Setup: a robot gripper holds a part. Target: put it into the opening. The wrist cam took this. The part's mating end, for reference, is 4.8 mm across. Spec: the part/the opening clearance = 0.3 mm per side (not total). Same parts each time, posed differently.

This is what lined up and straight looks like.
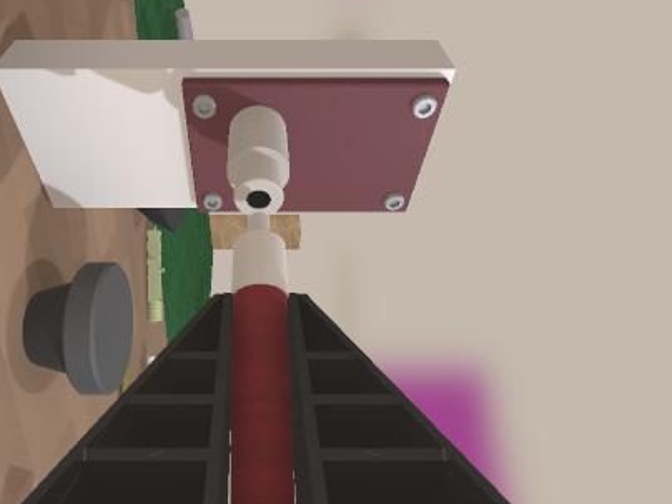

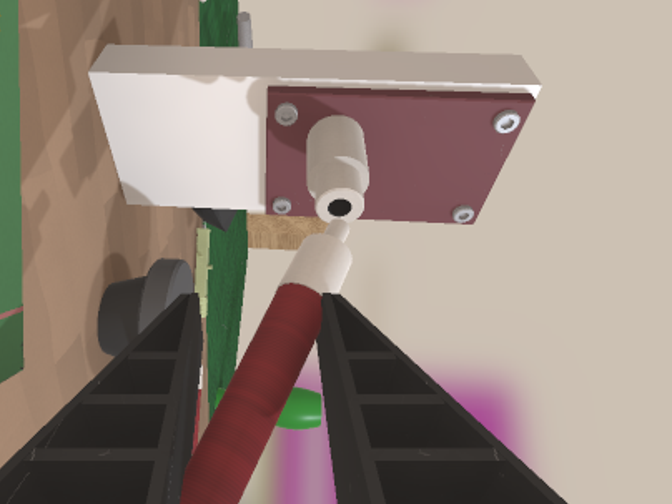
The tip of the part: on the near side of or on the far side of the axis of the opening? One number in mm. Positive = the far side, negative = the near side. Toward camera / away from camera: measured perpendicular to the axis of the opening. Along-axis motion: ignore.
-3.5
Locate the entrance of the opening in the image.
(339, 207)
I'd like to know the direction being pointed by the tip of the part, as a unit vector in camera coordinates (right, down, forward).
[0.43, -0.69, 0.58]

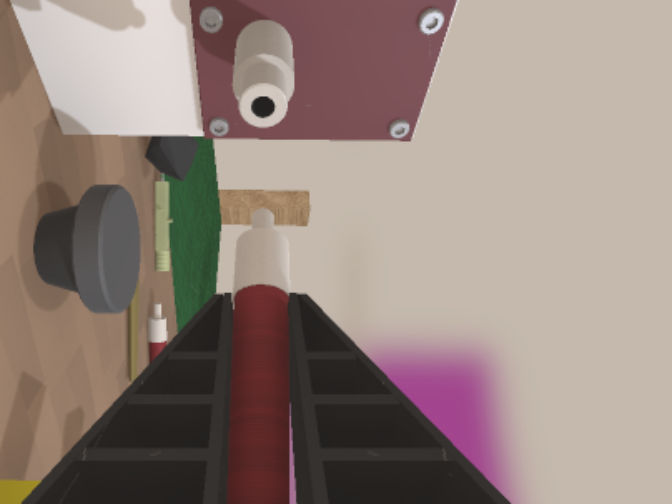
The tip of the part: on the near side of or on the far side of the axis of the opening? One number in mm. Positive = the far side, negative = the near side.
11.1
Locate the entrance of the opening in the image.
(263, 107)
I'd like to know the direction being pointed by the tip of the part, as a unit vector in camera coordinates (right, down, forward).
[0.03, -0.79, 0.62]

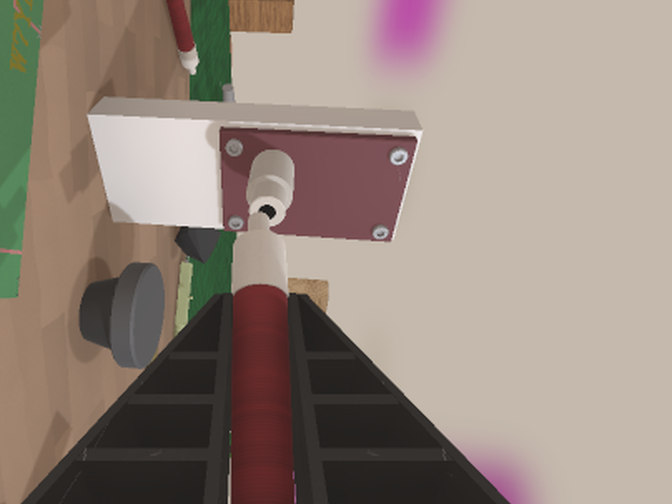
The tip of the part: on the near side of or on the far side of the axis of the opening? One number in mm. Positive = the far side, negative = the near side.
-22.3
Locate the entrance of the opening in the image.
(267, 212)
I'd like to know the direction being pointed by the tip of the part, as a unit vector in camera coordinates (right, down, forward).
[0.00, -0.76, 0.65]

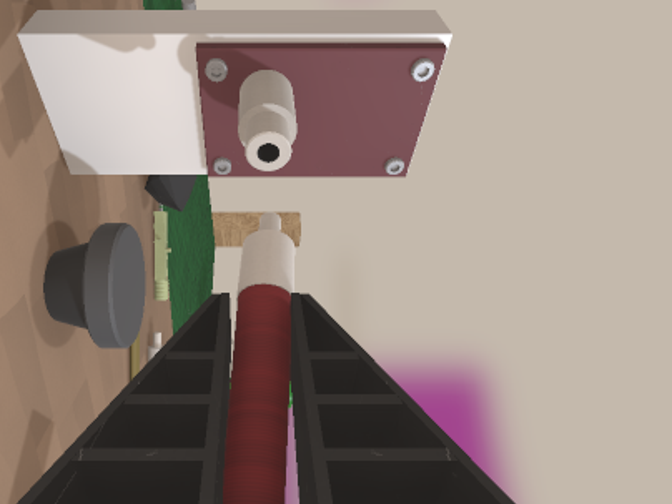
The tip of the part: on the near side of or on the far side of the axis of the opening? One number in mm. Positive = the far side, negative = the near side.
2.7
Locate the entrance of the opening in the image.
(268, 153)
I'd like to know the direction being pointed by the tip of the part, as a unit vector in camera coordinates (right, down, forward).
[0.07, -0.76, 0.65]

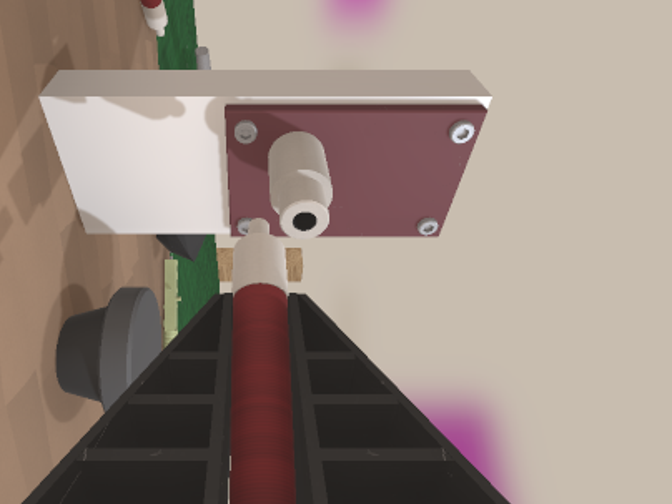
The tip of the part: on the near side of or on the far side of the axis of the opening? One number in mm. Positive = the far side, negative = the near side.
-2.3
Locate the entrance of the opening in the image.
(304, 221)
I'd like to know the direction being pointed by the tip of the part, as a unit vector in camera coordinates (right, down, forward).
[0.00, -0.71, 0.71]

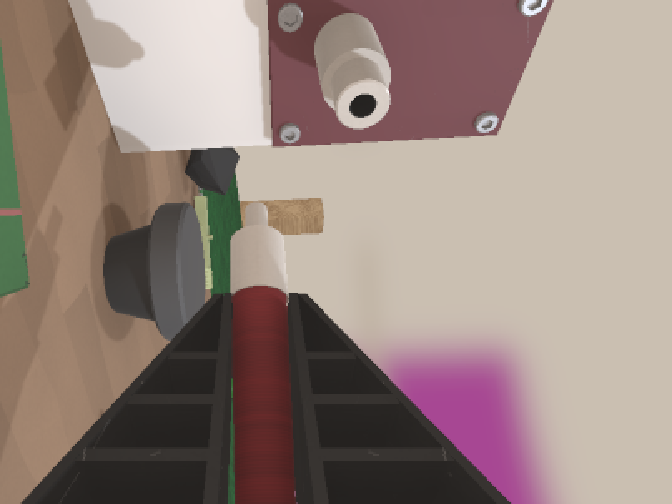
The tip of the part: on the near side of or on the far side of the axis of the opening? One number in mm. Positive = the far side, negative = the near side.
10.0
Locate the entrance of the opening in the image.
(362, 106)
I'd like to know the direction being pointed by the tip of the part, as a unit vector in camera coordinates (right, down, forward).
[-0.02, -0.84, 0.55]
